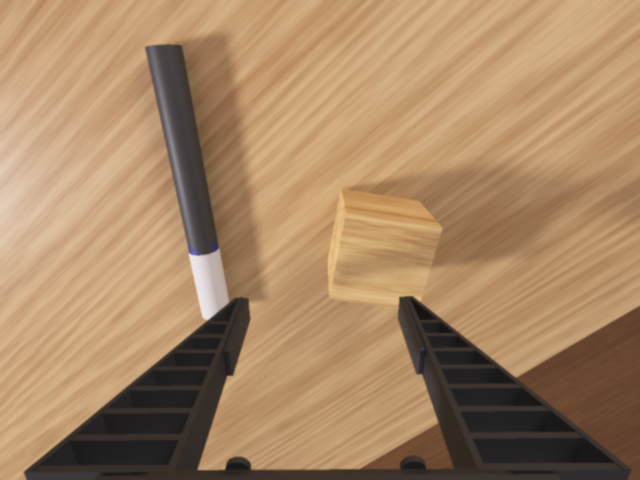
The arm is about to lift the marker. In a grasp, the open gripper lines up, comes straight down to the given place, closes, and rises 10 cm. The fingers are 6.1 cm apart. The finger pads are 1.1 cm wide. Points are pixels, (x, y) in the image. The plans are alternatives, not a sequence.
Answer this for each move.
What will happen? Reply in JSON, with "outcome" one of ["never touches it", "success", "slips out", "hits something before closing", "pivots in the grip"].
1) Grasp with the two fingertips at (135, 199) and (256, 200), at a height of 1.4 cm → {"outcome": "slips out"}
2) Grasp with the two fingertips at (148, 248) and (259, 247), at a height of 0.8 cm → {"outcome": "success"}
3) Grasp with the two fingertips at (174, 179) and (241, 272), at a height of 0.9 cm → {"outcome": "hits something before closing"}
